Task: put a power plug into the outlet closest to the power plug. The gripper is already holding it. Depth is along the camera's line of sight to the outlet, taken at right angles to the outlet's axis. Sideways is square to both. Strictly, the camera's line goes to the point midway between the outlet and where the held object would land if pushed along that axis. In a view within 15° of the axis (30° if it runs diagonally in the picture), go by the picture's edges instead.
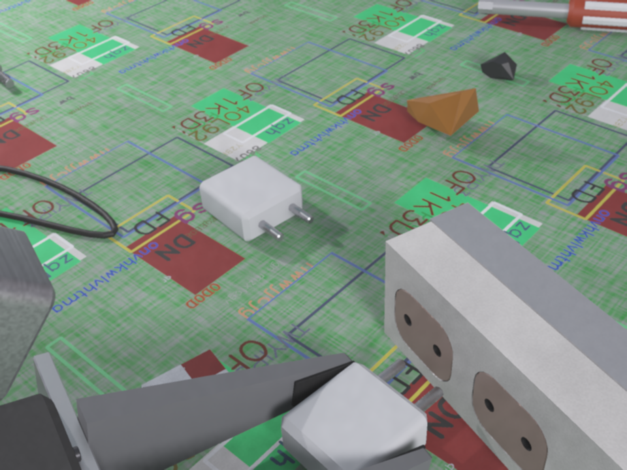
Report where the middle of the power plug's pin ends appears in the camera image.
(420, 376)

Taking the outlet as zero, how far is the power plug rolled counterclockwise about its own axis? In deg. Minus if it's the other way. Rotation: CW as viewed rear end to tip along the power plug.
0

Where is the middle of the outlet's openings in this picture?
(422, 335)

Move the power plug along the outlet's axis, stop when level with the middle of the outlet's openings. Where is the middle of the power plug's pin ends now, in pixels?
(436, 368)

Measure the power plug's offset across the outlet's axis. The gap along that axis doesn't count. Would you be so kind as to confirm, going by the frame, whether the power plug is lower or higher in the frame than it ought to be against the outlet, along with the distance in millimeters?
Lower, 13.7 mm

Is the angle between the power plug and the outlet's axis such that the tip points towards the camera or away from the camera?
away

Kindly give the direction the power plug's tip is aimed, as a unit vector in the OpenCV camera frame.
[0.74, -0.46, 0.49]

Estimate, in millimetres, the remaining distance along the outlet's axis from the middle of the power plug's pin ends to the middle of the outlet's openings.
7.7 mm

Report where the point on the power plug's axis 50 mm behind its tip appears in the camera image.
(324, 454)
